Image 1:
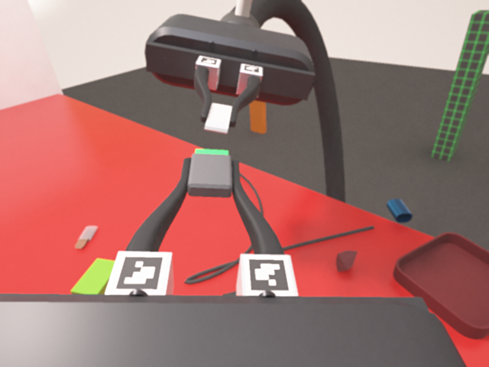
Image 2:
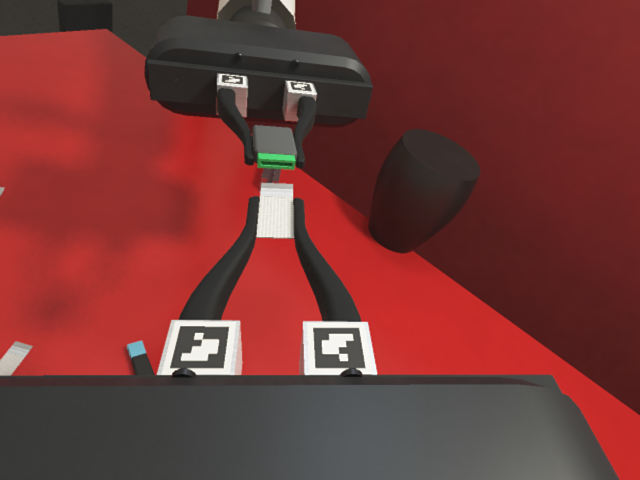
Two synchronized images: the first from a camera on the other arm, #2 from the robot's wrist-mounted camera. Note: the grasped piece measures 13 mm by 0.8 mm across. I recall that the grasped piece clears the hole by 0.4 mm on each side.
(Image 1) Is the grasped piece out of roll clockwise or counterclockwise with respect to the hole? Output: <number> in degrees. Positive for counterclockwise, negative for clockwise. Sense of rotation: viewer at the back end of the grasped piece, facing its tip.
4
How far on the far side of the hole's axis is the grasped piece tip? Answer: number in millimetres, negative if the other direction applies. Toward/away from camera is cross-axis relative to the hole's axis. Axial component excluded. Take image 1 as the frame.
-2
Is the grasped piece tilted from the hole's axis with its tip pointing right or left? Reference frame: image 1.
Left
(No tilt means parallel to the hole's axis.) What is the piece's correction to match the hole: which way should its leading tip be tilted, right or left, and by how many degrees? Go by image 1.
Right, 6 degrees
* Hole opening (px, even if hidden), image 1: [211, 153]
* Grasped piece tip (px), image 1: [215, 131]
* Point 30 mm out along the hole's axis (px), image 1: [213, 125]
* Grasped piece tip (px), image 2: [277, 184]
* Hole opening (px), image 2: [276, 164]
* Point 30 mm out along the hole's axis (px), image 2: [282, 202]
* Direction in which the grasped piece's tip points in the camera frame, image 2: [-0.06, -0.64, 0.77]
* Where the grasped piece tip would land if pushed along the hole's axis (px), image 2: [273, 160]
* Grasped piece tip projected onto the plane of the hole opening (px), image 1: [214, 150]
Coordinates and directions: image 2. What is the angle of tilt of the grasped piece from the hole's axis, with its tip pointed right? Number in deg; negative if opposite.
5
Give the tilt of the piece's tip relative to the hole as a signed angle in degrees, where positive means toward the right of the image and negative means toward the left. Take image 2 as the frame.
+5°
